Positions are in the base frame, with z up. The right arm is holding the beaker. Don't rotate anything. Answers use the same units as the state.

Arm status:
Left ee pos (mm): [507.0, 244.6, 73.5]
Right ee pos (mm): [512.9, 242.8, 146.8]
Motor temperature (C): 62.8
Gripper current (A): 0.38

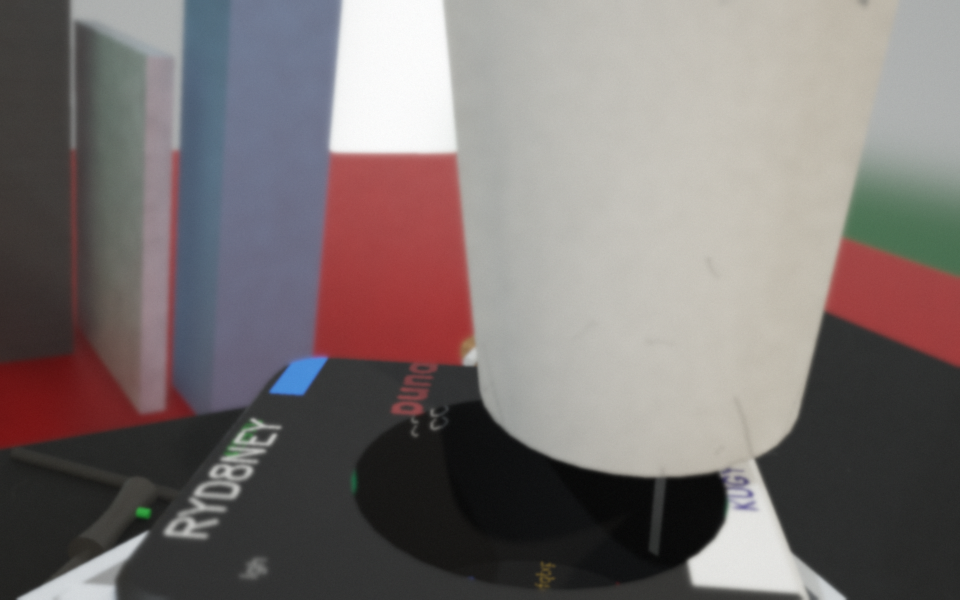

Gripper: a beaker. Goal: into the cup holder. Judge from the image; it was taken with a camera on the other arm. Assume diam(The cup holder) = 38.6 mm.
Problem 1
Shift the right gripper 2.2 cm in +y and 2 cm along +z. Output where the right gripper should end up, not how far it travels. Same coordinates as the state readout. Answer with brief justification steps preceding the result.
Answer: Now at [512.9, 242.8, 146.8]
Move by [0.0, 22.0, 20.0]
x: 512.9 + 0.0 = 512.9
y: 242.8 + 22.0 = 264.8
z: 146.8 + 20.0 = 166.8
Final answer: [512.9, 264.8, 166.8]
